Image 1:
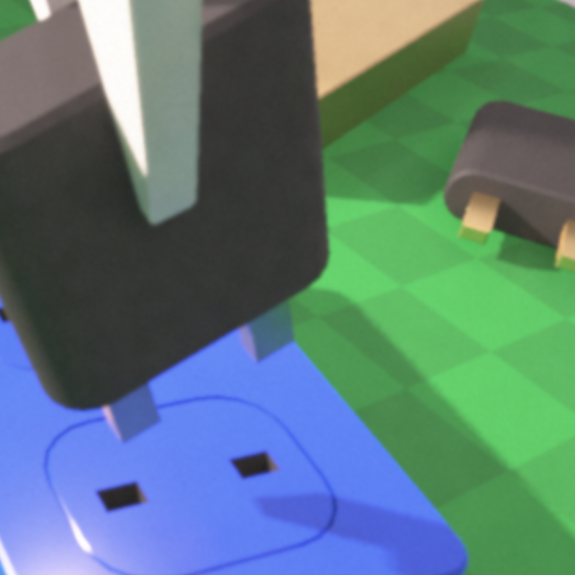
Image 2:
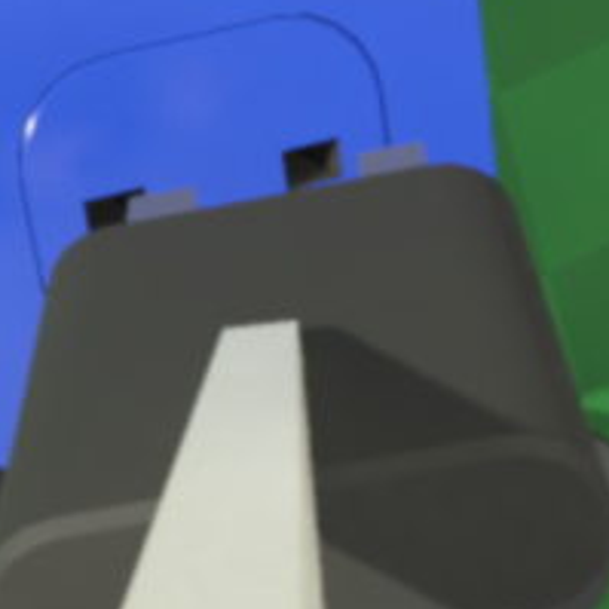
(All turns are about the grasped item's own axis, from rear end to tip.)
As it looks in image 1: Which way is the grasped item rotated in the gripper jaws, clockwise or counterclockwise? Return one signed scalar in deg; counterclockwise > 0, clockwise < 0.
+5
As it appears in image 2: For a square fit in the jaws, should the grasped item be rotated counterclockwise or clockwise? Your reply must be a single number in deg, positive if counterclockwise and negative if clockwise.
-5
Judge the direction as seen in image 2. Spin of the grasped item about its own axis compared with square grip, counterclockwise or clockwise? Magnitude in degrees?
5 degrees counterclockwise
